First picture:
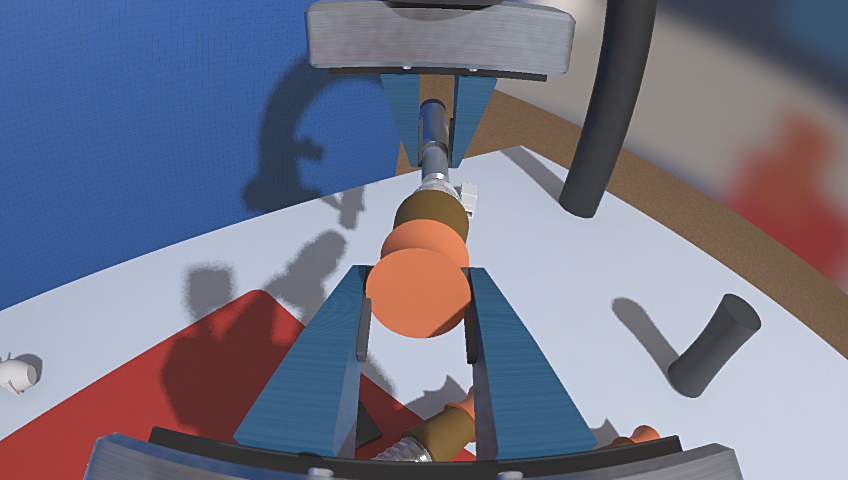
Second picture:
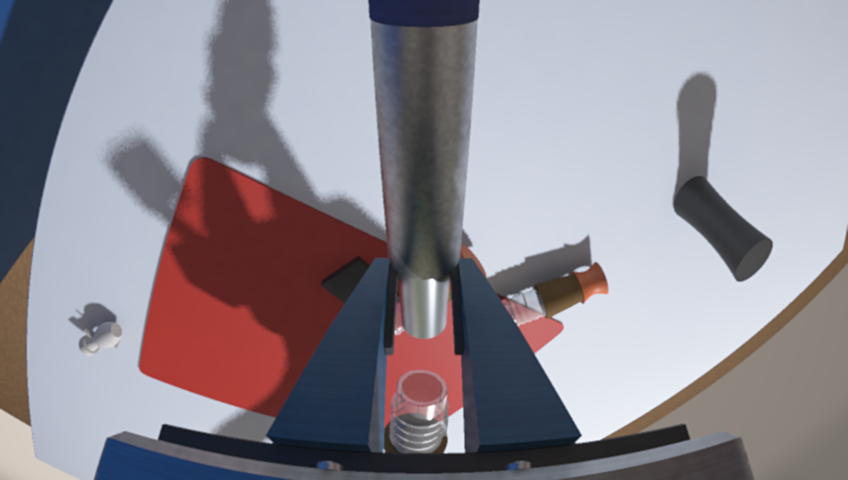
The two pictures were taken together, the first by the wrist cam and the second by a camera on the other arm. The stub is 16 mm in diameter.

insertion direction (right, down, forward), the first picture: [0.00, -0.66, 0.75]
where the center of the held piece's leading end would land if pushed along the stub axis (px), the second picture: (422, 351)
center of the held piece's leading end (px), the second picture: (422, 387)

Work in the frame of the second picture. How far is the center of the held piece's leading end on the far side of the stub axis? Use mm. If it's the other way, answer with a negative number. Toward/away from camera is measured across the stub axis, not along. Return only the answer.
-12.0

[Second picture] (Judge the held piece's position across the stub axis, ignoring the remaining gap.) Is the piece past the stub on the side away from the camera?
No
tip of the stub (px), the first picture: (435, 186)
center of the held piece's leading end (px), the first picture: (436, 199)
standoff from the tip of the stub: 29.3 mm
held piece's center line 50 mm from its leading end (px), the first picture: (428, 239)

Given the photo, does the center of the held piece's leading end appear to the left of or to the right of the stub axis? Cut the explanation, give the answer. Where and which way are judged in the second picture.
left

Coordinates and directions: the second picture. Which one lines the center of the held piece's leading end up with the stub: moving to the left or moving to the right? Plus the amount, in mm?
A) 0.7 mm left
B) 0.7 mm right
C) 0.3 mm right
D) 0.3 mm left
B
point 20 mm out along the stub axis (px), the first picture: (436, 207)

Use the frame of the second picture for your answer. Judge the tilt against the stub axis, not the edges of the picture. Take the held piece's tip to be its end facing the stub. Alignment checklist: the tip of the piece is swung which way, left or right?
right
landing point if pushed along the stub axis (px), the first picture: (435, 168)
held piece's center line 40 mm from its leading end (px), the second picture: (414, 442)
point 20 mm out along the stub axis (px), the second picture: (423, 350)

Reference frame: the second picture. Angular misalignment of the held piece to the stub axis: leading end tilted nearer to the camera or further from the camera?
further

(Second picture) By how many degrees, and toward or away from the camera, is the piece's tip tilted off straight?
18.2 degrees, away from the camera.
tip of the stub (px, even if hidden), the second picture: (423, 322)
